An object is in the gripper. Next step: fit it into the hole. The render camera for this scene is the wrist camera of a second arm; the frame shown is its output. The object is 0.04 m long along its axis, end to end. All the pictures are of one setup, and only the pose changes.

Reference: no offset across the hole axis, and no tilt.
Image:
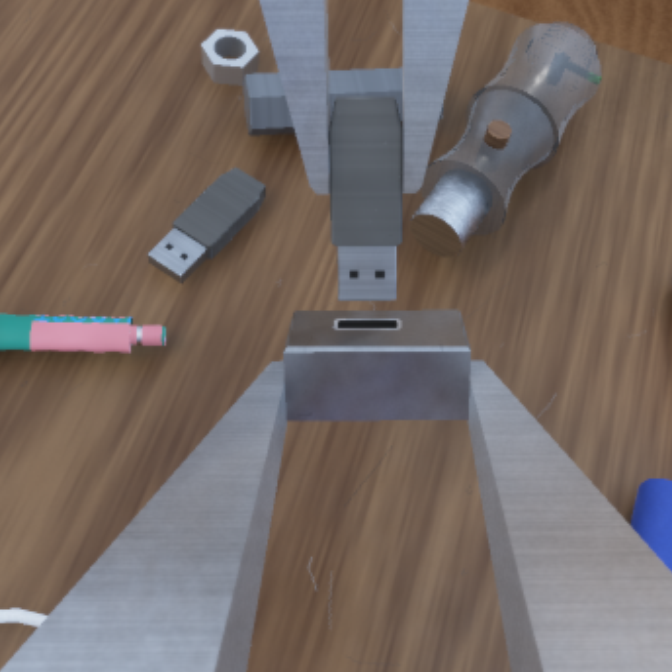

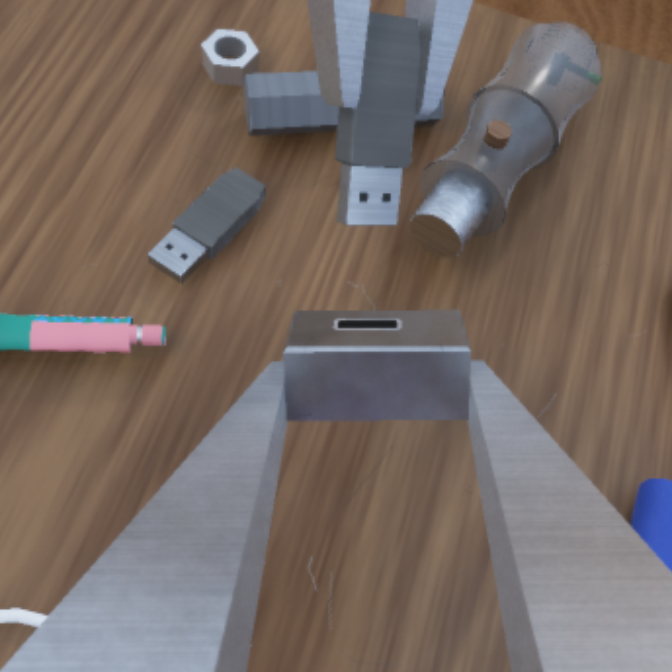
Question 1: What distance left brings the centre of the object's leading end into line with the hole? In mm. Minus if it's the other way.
0
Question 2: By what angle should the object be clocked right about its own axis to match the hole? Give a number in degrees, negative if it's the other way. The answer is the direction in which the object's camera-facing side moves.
-30
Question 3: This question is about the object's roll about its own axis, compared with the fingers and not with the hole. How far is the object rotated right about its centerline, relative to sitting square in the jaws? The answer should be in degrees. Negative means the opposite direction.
0
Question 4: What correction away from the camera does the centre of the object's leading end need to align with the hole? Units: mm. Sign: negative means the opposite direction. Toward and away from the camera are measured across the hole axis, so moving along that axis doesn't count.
-3
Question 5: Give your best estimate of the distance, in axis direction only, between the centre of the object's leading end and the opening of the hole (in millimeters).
21 mm

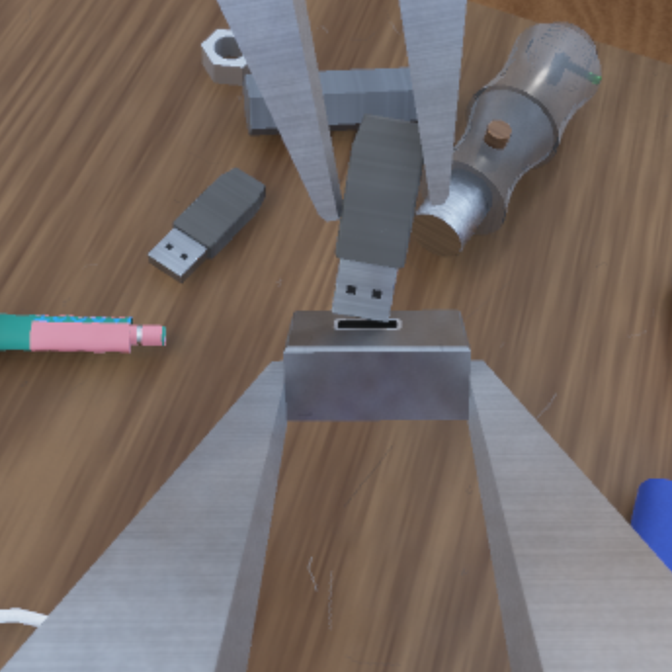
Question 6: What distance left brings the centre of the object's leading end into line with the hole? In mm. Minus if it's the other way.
-2
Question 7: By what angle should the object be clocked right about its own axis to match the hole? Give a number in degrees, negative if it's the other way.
2
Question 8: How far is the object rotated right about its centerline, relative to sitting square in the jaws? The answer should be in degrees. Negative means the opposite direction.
4
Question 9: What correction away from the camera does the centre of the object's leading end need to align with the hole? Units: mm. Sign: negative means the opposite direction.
1
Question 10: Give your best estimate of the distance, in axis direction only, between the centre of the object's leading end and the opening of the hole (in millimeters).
3 mm

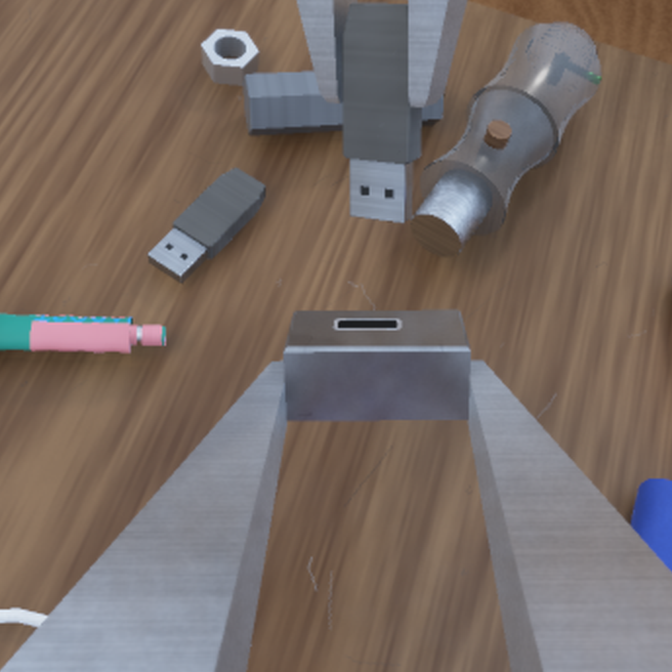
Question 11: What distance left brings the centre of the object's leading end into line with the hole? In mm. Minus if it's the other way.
3
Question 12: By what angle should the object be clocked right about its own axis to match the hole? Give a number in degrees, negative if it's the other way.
24
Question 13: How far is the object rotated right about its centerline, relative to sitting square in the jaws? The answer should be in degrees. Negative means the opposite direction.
0
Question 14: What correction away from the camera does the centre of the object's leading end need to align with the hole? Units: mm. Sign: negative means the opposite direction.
-1
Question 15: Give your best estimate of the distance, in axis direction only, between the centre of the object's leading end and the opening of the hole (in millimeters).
23 mm

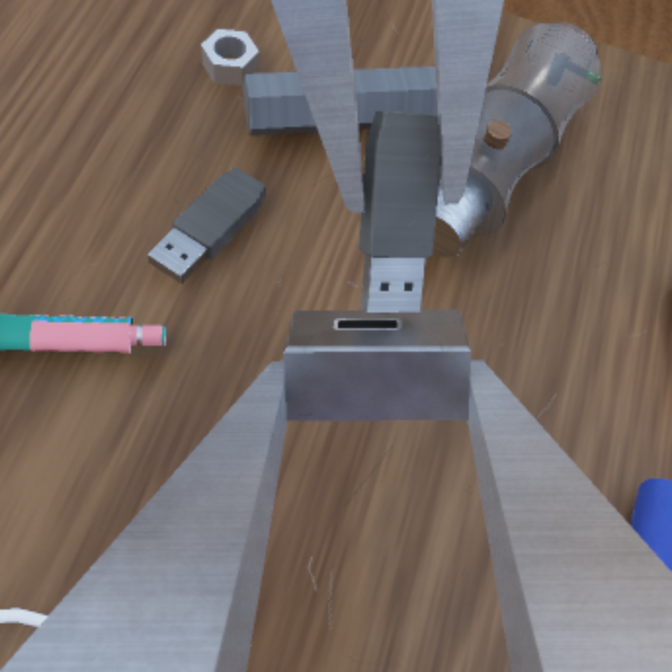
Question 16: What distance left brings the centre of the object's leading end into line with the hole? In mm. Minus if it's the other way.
5
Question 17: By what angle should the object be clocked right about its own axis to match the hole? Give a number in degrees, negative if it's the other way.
-20
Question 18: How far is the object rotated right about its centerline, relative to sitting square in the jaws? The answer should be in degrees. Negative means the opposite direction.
21
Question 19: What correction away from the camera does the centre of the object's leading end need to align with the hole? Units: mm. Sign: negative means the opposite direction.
0
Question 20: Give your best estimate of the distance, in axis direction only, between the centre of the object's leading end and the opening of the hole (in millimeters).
3 mm

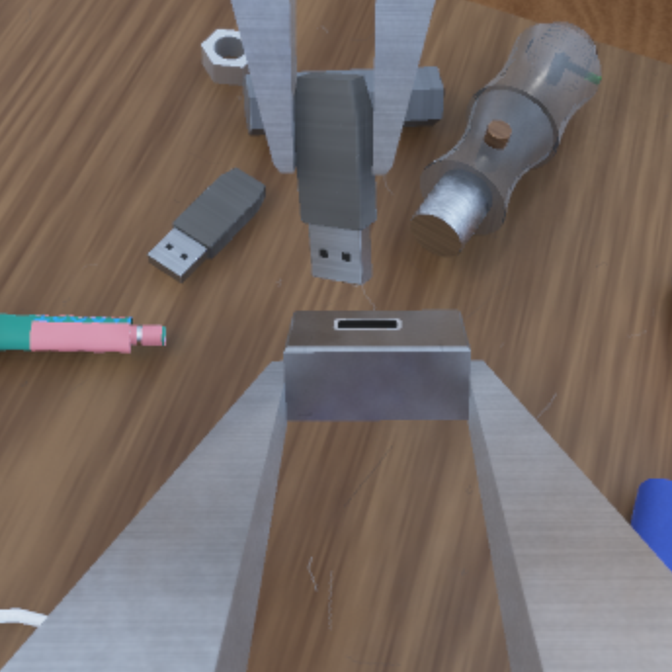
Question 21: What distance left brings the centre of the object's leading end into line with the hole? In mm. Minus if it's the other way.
-5
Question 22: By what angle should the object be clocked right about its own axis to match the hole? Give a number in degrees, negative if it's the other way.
28
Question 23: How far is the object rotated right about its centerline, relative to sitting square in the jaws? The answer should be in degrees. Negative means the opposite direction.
-27
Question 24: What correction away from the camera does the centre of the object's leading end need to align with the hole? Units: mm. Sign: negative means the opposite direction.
0
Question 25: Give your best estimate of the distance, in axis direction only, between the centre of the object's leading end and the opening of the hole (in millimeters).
11 mm

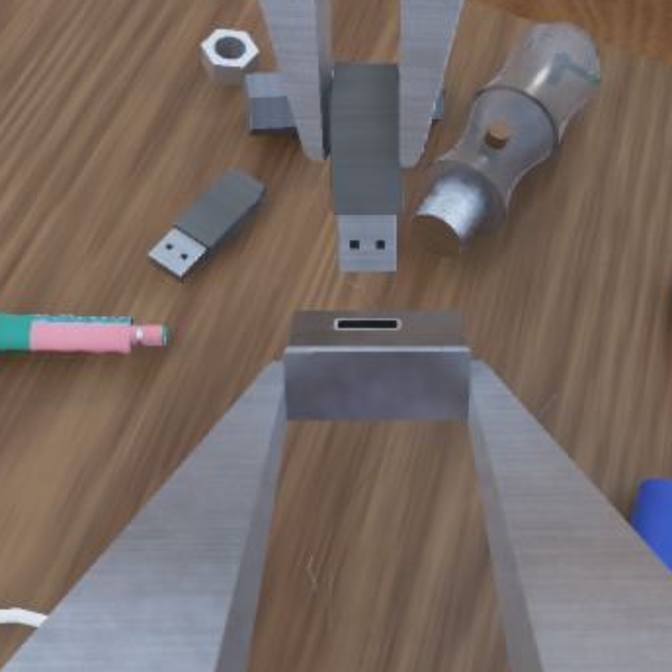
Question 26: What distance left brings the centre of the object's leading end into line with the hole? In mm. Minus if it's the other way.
0
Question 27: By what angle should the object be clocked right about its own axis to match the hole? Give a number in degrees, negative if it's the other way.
0
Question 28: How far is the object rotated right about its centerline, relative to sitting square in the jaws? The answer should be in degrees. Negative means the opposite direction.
10
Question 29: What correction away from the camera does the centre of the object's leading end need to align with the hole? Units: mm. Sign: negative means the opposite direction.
0
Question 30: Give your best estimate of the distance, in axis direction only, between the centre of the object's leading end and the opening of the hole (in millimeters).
12 mm

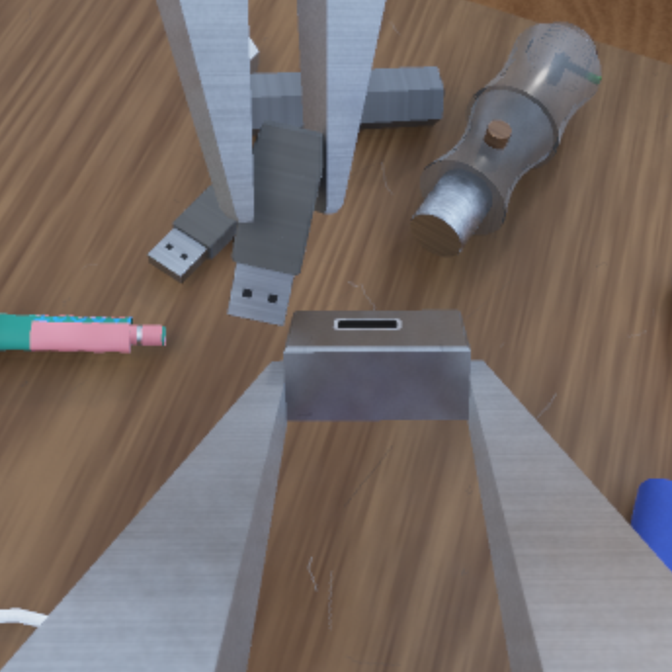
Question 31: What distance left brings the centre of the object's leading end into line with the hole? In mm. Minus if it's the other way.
-23
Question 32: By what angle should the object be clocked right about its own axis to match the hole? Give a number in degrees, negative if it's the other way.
-1
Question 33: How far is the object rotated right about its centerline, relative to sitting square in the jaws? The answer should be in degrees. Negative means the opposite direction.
-29
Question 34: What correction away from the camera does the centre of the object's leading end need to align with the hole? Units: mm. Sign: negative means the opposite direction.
-2
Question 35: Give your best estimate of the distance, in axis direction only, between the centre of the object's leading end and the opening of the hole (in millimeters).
2 mm
